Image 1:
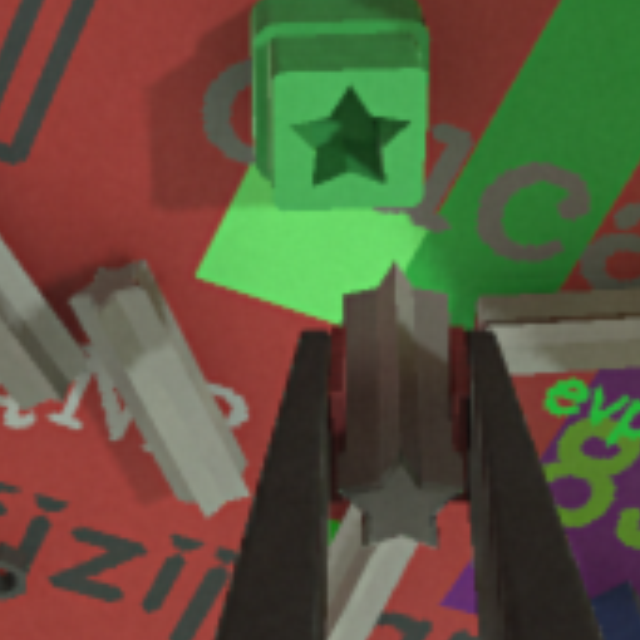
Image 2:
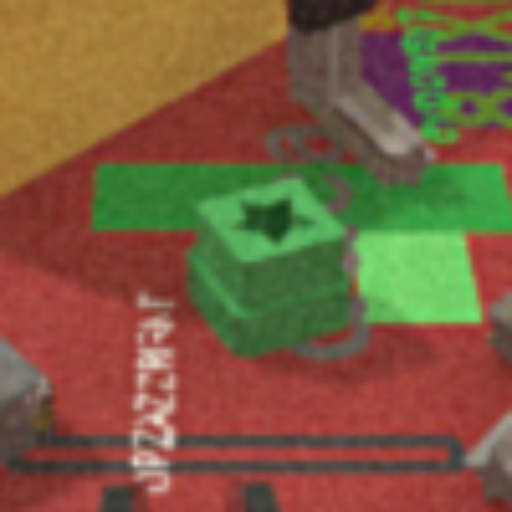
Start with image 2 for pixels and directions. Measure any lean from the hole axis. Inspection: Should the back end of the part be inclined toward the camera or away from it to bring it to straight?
The back end should be inclined 10° away from the camera.
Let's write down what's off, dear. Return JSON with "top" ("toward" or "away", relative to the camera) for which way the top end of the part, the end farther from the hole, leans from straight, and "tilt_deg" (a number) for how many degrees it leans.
{"top": "toward", "tilt_deg": 10}
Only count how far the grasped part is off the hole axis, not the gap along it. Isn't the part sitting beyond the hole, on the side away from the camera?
Yes
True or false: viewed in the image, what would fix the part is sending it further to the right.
False
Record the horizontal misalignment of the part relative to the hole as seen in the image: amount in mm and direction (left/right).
9.0 mm right
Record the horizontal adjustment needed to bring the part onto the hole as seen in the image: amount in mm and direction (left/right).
9.0 mm left
